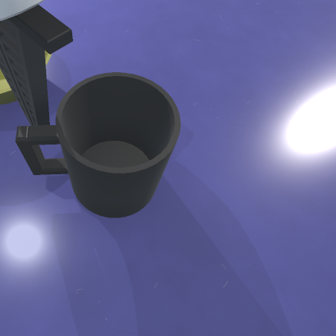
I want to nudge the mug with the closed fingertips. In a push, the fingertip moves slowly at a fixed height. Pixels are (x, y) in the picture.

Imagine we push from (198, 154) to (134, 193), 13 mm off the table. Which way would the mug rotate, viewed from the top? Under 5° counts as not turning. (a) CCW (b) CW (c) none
b
